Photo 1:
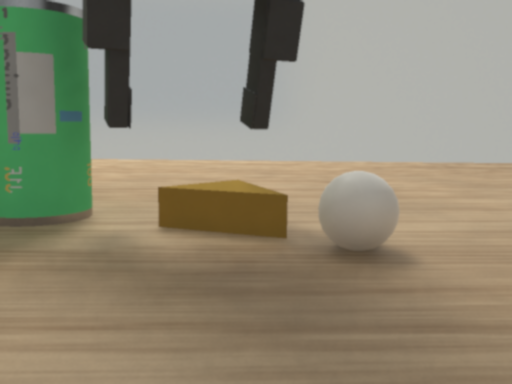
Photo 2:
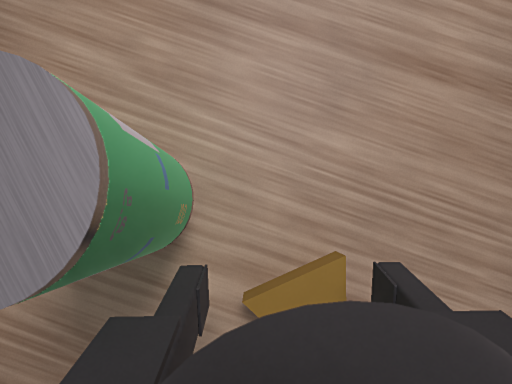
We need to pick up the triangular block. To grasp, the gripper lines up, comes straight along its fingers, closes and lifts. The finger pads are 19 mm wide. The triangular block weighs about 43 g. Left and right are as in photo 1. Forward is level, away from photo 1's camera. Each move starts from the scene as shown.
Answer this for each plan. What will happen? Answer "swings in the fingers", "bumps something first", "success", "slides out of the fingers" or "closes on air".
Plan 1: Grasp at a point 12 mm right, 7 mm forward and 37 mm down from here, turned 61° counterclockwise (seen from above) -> bumps something first
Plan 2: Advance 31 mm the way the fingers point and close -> closes on air
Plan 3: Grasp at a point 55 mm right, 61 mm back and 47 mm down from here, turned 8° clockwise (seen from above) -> bumps something first
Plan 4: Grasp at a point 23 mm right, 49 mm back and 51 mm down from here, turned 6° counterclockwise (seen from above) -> success
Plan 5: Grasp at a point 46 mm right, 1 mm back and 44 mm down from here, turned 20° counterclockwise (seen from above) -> bumps something first
